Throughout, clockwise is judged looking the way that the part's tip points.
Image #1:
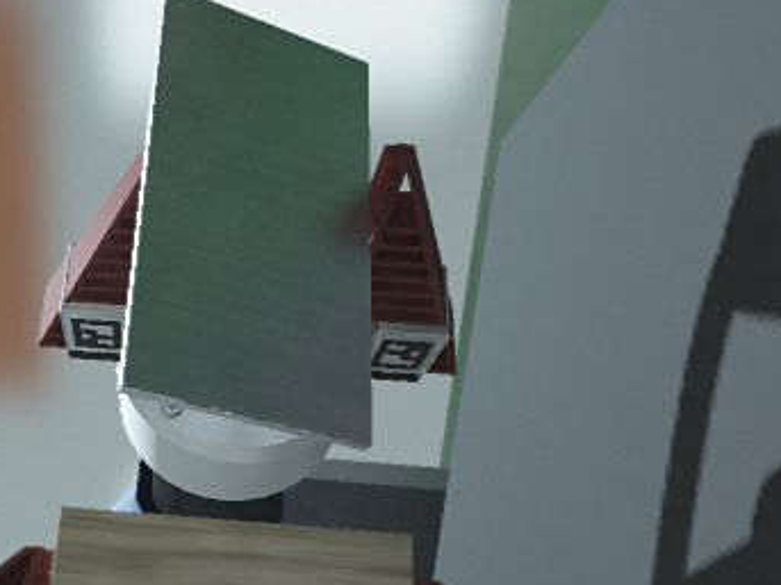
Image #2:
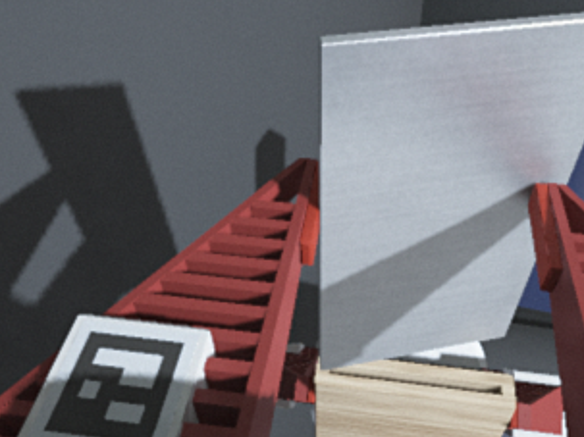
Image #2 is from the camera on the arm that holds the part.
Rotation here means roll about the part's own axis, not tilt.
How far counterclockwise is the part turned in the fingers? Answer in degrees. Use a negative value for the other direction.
+18

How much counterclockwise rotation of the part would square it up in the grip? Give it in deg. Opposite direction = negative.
-18
